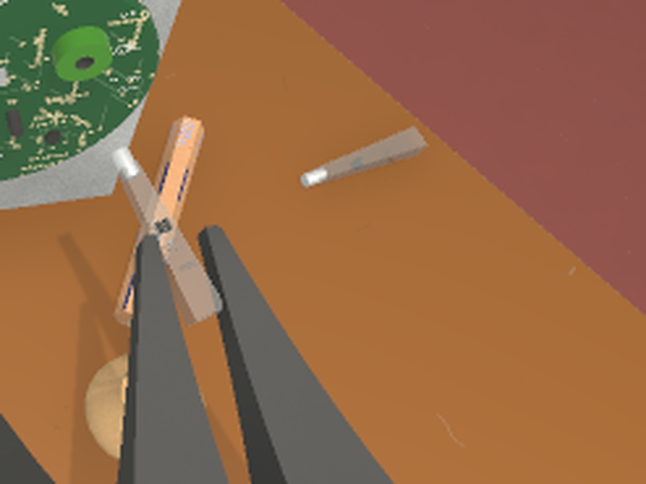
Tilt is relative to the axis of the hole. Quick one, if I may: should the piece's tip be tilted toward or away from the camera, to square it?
Away
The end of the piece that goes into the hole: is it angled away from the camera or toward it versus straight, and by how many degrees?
Toward the camera, 17°
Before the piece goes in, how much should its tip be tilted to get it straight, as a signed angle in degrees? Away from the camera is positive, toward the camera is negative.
+17°
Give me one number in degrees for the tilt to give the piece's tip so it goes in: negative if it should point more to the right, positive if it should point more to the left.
-11°
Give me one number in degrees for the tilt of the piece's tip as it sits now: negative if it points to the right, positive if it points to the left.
+11°
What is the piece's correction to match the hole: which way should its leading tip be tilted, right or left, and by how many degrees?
Right, 11 degrees
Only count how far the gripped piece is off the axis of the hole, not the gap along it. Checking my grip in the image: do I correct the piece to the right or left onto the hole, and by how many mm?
Left, 2.4 mm
